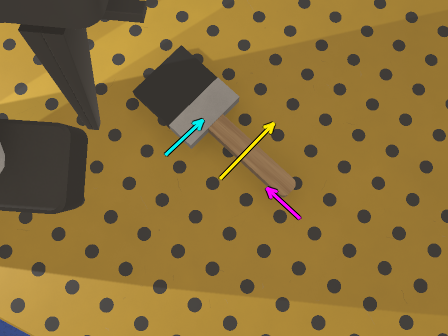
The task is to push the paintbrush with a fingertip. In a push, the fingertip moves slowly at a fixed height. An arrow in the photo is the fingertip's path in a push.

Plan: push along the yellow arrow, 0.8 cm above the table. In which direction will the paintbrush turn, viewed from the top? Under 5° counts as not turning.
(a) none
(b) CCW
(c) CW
b
